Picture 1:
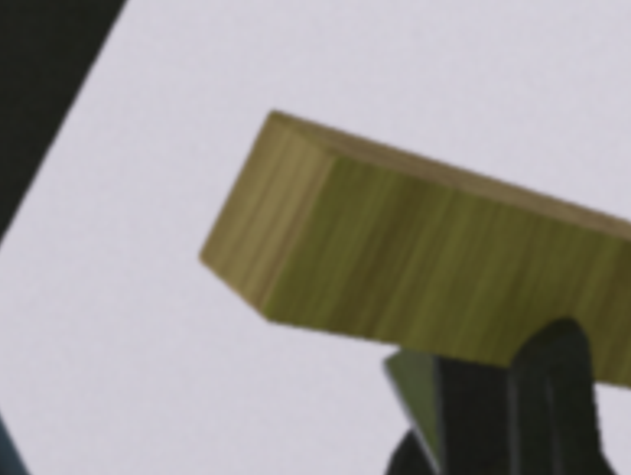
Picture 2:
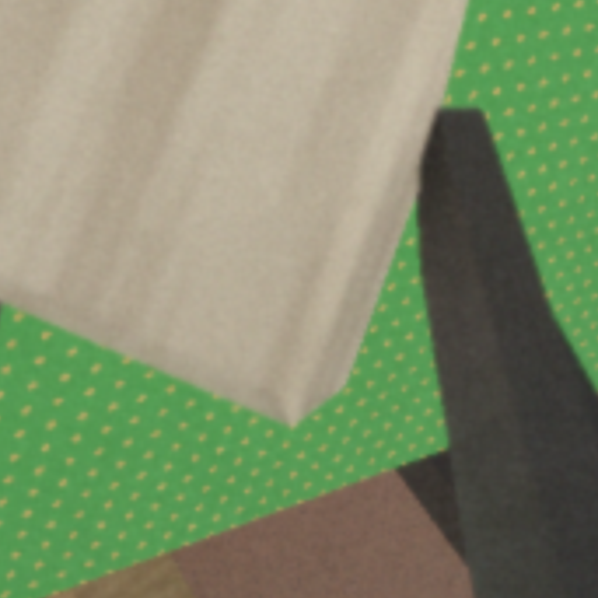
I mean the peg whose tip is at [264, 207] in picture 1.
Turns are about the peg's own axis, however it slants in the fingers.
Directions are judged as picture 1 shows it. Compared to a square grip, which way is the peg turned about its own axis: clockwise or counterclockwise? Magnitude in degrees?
Counterclockwise, 21 deg
